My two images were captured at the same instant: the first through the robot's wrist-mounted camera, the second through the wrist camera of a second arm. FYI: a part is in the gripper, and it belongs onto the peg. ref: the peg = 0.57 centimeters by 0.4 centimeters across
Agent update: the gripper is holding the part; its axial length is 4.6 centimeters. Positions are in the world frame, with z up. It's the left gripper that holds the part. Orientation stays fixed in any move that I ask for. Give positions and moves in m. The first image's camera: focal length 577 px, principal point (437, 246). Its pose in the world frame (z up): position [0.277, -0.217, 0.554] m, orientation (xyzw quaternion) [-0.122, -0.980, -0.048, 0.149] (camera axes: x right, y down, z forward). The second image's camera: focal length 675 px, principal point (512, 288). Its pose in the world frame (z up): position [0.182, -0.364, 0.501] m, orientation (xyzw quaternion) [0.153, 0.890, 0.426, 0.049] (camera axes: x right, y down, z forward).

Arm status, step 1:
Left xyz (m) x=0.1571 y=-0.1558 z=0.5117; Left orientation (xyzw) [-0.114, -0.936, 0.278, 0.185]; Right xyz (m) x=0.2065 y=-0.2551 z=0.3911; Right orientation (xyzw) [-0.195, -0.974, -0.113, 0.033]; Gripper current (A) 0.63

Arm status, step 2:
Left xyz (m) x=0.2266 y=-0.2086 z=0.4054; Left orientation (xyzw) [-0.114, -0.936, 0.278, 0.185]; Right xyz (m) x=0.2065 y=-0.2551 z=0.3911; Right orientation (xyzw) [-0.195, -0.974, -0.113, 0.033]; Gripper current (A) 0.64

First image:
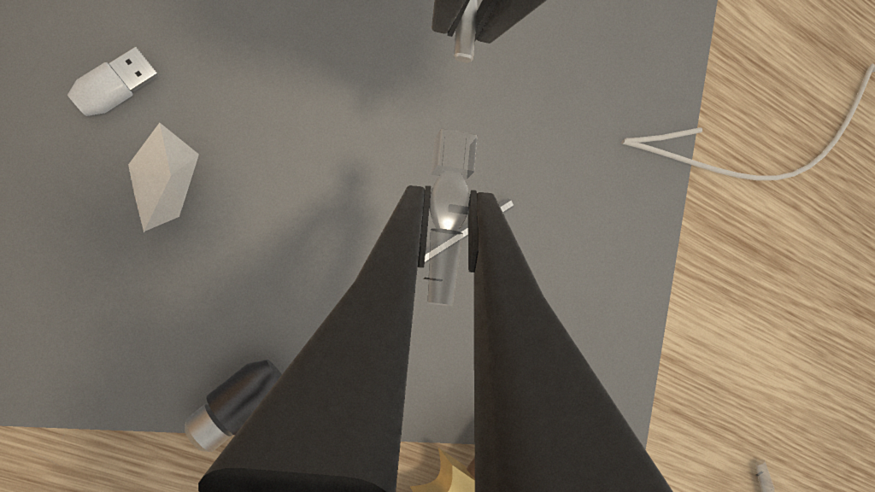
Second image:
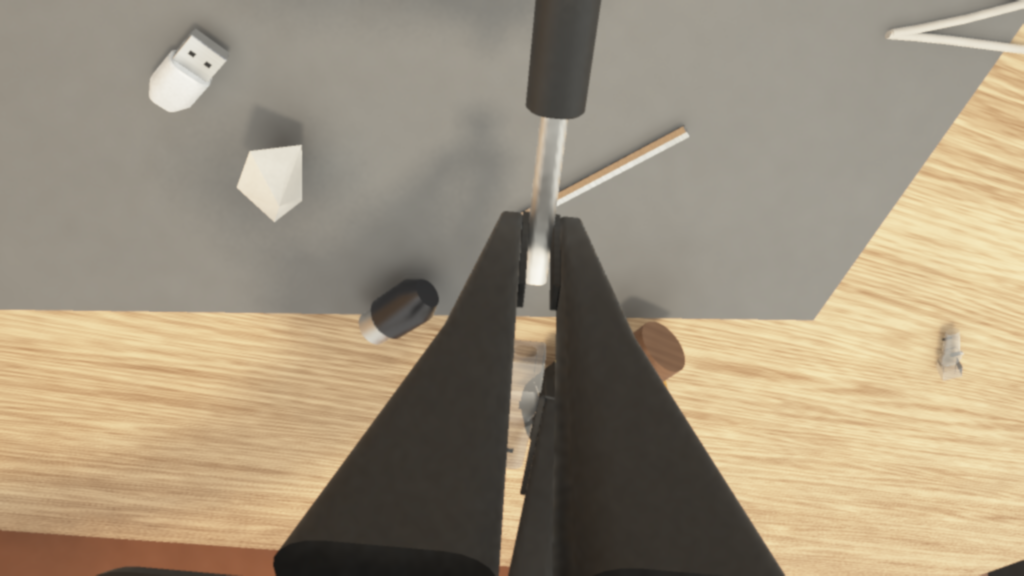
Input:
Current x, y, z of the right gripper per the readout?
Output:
x=0.2065 y=-0.2551 z=0.3911
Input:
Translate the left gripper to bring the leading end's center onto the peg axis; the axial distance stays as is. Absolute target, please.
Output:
x=0.2266 y=-0.2090 z=0.4068
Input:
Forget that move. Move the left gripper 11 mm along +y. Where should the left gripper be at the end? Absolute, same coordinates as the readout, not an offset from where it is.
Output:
x=0.2266 y=-0.1976 z=0.4054
